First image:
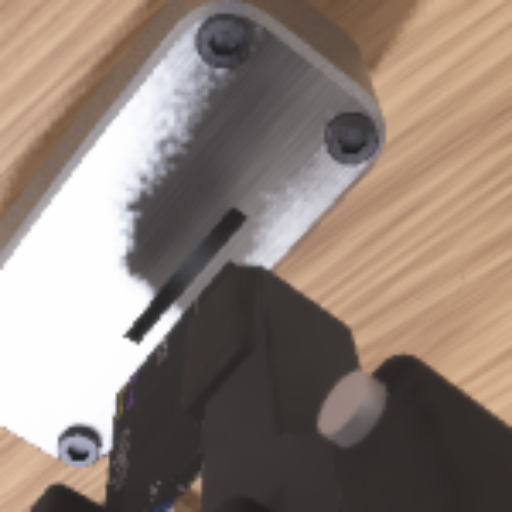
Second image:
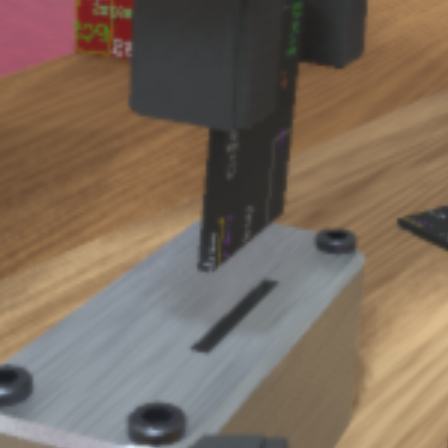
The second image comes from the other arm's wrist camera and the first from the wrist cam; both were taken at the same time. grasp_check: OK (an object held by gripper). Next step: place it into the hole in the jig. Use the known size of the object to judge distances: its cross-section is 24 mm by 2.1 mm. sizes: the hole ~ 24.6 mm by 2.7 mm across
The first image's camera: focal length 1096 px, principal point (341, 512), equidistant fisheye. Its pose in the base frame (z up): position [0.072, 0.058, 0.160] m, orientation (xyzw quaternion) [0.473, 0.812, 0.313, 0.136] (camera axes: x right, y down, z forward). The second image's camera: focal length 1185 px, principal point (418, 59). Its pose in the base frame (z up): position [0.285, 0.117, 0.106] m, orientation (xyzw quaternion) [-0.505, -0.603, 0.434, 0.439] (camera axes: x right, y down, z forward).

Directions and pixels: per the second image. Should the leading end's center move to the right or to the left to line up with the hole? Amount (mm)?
0.1 mm left
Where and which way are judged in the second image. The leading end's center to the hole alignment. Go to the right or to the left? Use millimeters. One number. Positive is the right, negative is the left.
-0.1
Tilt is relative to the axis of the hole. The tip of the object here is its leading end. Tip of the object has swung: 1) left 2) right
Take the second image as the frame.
1
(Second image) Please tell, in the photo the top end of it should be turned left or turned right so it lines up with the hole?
left
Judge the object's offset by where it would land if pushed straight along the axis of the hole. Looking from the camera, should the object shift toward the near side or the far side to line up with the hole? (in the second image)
Far side
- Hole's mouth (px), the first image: (183, 278)
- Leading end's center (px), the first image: (176, 332)
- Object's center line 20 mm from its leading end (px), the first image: (173, 425)
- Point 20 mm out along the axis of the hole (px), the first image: (175, 356)
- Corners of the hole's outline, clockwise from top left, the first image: (232, 205), (249, 217), (137, 346), (121, 336)
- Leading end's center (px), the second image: (243, 240)
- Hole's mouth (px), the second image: (237, 313)
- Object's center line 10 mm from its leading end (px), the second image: (249, 171)
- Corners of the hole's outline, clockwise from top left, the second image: (189, 349), (263, 278), (280, 282), (207, 354)
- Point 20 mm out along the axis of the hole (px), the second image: (246, 179)
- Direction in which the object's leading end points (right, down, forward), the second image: [-0.12, 0.96, 0.23]
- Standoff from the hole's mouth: 11.6 mm
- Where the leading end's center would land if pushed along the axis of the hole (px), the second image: (238, 318)
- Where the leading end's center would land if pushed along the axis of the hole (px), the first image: (181, 288)
